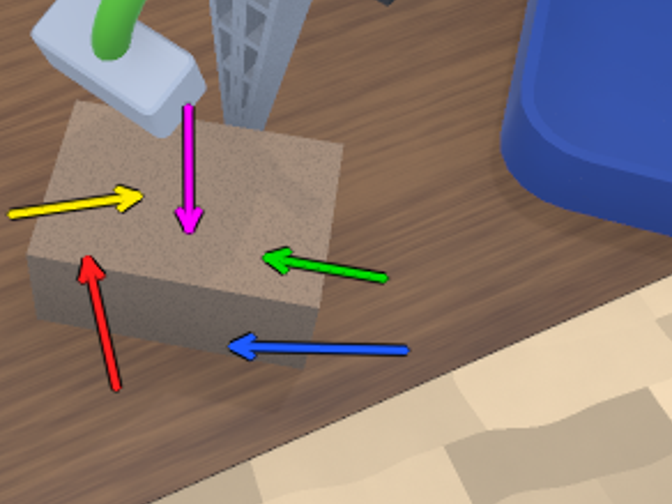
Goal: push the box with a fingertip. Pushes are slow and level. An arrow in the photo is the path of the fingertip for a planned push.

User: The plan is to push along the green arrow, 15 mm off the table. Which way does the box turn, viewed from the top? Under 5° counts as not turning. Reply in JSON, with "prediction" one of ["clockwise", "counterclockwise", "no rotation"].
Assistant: {"prediction": "no rotation"}
